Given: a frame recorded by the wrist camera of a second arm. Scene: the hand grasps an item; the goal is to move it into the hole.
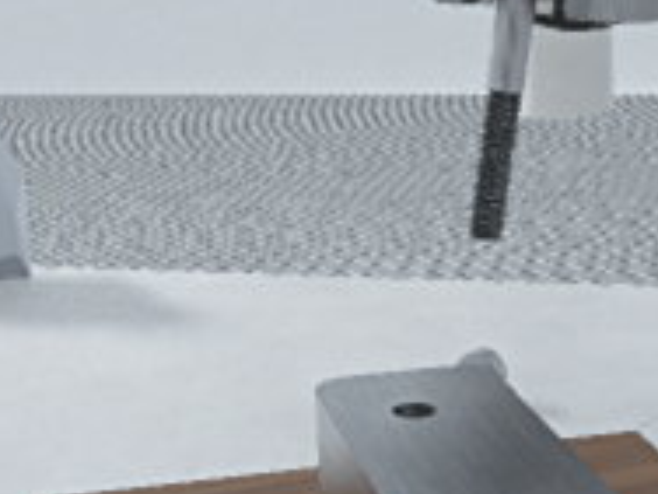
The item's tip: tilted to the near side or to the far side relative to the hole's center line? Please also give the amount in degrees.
Far side, 1°

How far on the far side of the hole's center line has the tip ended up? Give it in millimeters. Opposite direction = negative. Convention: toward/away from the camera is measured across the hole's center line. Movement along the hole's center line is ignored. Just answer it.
+4.6

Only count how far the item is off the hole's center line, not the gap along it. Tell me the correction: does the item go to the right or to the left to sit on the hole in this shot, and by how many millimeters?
To the left, 9.3 millimeters

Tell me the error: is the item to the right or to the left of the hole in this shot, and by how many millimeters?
To the right, 9.3 millimeters

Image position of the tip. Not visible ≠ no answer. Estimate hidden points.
(483, 237)

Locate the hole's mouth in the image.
(414, 410)

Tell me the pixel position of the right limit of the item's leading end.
(502, 239)

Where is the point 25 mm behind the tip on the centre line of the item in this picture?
(510, 44)

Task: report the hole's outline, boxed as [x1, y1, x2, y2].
[391, 402, 436, 418]

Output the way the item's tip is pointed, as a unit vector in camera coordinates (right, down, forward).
[-0.10, 0.95, 0.30]

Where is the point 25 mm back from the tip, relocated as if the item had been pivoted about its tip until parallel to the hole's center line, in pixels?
(481, 42)

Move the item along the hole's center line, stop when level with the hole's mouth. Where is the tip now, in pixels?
(485, 397)
